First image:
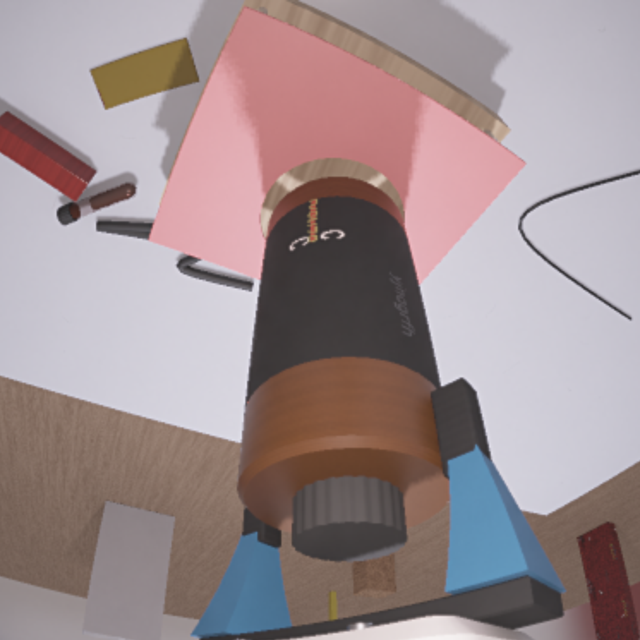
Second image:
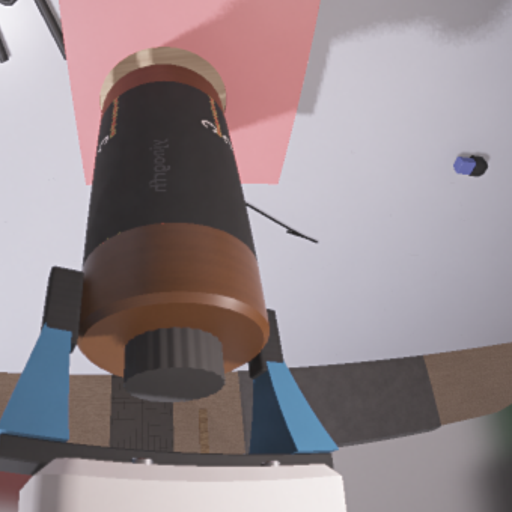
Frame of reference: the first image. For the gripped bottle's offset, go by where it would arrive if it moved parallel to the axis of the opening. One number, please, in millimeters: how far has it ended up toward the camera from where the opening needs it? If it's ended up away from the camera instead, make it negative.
-1.7 mm
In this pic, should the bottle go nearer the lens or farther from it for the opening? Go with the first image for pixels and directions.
Nearer
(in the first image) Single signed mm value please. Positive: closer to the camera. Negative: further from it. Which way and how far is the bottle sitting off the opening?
-1.7
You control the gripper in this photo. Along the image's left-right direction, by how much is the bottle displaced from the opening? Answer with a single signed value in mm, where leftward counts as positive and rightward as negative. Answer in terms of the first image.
-1.3 mm
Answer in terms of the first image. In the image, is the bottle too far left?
No
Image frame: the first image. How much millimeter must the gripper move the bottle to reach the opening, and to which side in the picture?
1.3 mm to the left
